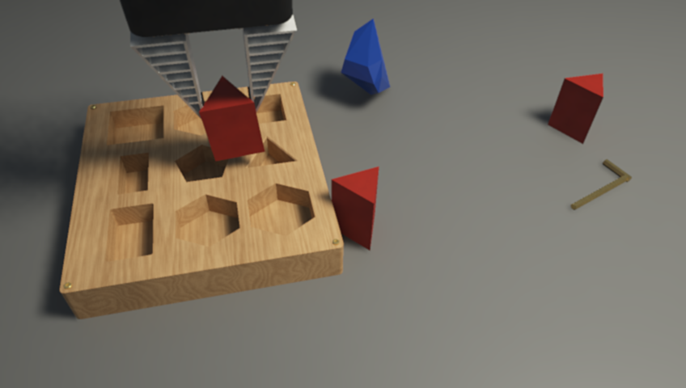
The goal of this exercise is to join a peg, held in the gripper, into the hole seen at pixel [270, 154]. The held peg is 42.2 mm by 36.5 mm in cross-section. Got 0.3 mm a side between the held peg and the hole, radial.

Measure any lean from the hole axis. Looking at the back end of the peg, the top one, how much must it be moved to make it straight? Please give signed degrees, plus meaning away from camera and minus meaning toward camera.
+8°

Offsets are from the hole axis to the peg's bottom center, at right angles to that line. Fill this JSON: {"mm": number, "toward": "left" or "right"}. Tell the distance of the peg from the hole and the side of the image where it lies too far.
{"mm": 25.9, "toward": "left"}

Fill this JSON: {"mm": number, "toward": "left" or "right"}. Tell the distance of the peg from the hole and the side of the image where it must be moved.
{"mm": 25.9, "toward": "right"}

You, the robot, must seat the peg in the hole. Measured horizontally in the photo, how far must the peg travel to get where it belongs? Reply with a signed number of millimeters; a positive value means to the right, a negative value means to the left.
+25.9 mm

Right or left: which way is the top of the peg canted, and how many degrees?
Left, 4 degrees

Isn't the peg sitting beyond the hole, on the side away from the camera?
No
